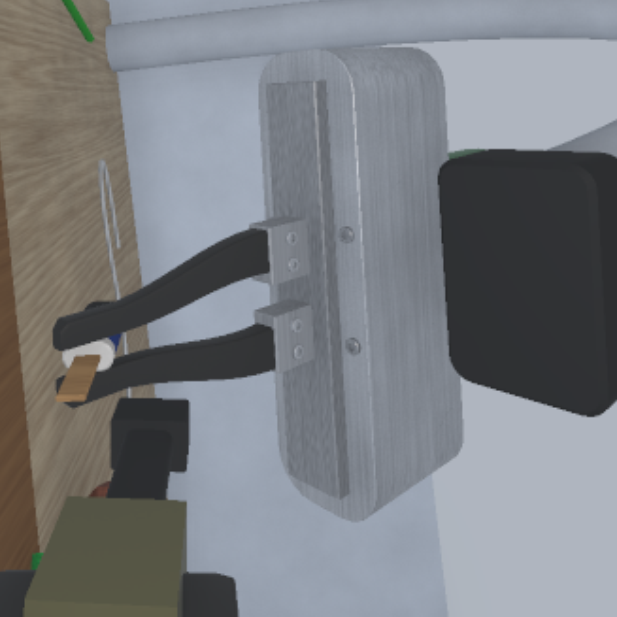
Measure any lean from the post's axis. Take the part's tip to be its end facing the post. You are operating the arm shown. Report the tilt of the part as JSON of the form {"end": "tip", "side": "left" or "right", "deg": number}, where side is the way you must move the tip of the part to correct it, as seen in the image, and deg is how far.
{"end": "tip", "side": "left", "deg": 2}
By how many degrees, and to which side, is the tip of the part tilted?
2° to the right
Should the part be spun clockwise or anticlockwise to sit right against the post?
anticlockwise
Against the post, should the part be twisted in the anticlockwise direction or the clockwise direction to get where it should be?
anticlockwise
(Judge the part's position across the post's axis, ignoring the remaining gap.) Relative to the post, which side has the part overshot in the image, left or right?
Right
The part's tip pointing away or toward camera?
away
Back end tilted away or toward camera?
toward
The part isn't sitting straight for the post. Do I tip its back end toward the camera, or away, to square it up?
Away
